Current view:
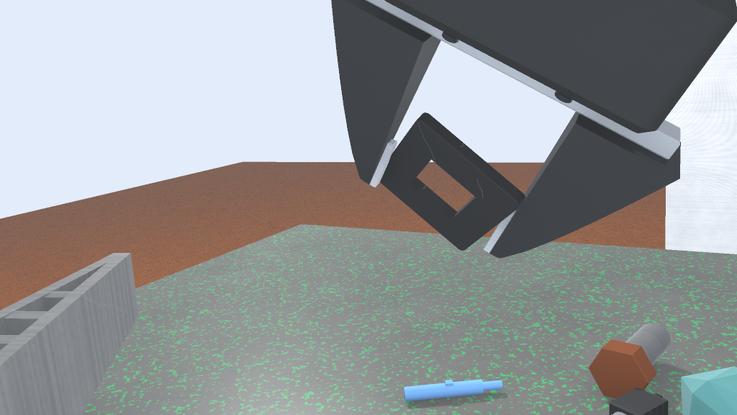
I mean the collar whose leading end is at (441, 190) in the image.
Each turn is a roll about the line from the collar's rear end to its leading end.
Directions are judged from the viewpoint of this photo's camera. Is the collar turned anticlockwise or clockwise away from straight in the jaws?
clockwise

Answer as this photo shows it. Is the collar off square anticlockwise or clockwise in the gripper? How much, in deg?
clockwise, 11°

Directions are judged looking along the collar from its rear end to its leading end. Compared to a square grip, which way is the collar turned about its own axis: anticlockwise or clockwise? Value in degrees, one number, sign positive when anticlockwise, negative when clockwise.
11

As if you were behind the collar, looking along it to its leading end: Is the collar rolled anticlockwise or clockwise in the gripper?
anticlockwise
